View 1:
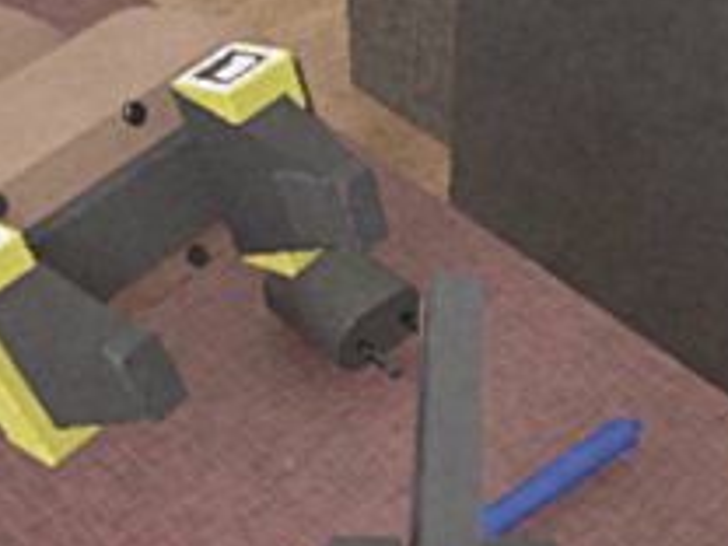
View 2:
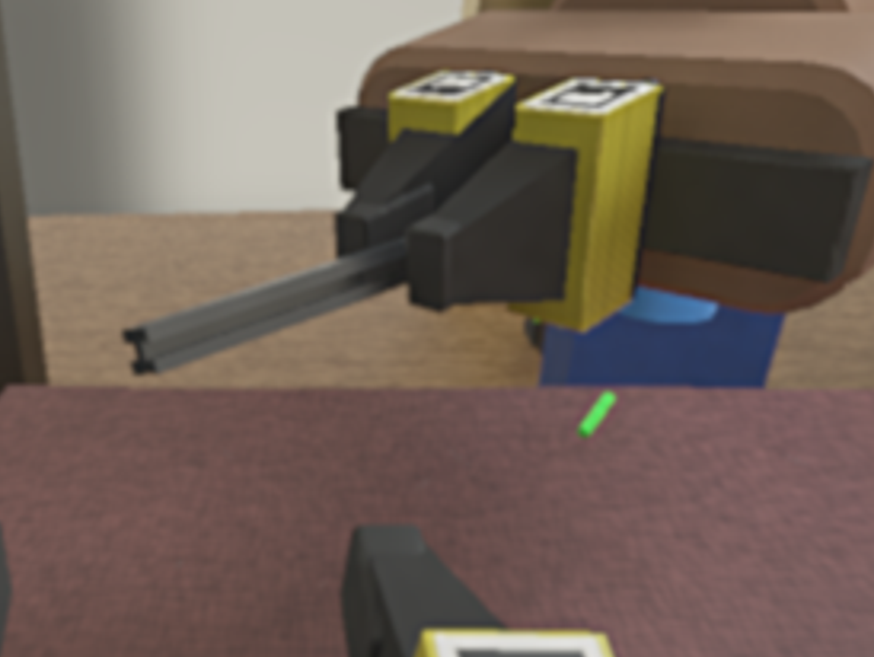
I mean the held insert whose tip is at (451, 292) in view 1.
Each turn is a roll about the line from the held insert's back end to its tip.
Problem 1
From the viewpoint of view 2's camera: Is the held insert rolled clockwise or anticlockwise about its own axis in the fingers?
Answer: anticlockwise
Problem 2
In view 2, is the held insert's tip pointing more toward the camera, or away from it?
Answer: toward
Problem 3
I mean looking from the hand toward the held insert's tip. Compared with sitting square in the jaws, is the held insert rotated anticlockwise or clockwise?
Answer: clockwise
